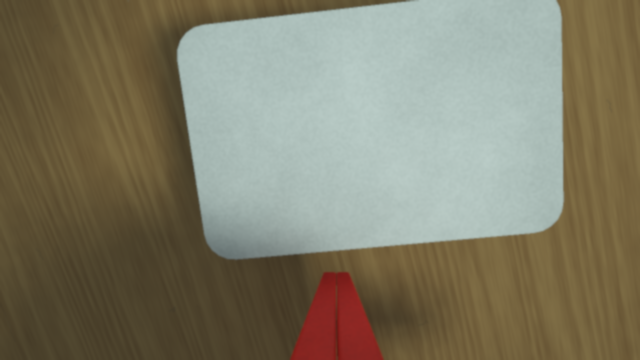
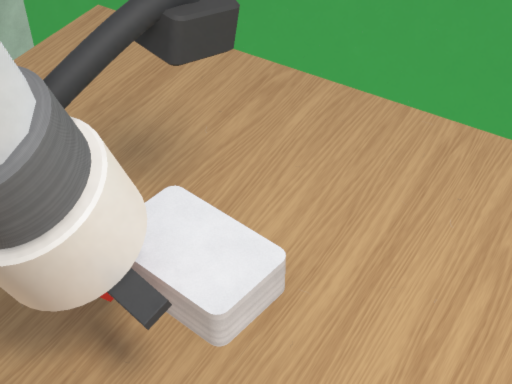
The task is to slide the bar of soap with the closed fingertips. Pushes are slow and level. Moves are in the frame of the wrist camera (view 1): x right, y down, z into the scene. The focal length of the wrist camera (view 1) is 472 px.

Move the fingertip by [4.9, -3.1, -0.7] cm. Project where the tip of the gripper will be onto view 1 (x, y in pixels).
[529, 180]

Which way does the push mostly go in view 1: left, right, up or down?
right

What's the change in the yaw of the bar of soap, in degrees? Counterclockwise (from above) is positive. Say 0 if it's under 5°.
17
